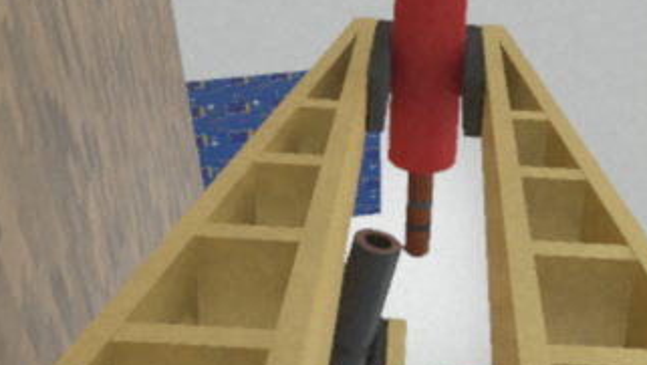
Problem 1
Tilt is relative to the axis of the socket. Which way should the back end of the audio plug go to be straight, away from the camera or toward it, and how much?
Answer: Away from the camera, 5 degrees.
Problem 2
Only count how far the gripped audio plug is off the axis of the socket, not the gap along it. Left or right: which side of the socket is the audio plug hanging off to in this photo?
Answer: right
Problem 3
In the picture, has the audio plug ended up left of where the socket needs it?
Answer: No
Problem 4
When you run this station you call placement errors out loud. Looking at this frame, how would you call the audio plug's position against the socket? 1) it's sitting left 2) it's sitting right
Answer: 2
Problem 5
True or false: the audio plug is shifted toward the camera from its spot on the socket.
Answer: True
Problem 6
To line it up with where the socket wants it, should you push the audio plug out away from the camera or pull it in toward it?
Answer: Push out
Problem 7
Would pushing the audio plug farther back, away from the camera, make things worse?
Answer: No
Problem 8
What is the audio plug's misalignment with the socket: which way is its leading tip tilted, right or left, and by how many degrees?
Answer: Right, 13 degrees
